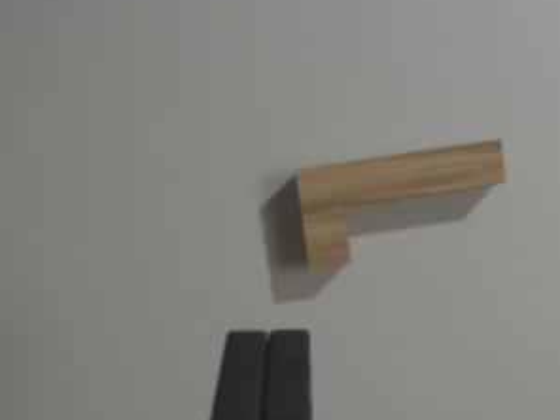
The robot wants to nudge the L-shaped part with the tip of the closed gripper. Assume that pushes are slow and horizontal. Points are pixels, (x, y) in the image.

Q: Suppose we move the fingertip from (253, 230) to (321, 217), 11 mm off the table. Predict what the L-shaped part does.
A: It slides along with almost no turn.
